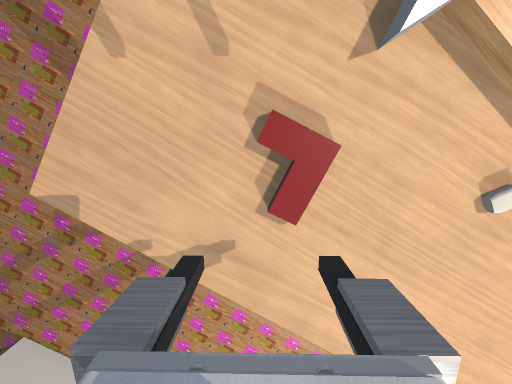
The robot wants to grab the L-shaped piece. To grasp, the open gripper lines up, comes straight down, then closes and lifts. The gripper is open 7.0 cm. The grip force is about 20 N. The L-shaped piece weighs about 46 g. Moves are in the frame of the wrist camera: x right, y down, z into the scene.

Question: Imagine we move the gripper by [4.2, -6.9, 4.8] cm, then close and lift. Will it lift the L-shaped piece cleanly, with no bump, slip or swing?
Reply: No

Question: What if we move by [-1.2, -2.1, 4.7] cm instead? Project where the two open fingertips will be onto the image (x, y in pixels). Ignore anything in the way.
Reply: [203, 217] and [287, 217]

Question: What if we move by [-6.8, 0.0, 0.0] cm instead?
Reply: [94, 260] and [206, 261]
